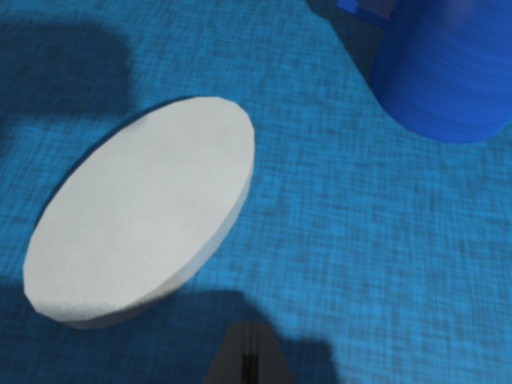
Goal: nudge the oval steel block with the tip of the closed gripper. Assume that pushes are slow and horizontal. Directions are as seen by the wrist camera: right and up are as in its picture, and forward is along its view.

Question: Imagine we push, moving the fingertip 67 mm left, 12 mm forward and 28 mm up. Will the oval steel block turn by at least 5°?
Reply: Yes.

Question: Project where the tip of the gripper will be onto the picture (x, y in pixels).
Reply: (59, 250)

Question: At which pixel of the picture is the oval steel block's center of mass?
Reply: (155, 200)

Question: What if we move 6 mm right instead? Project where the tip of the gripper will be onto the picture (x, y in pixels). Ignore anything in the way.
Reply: (268, 343)

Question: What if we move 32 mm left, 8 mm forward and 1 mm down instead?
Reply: (158, 336)
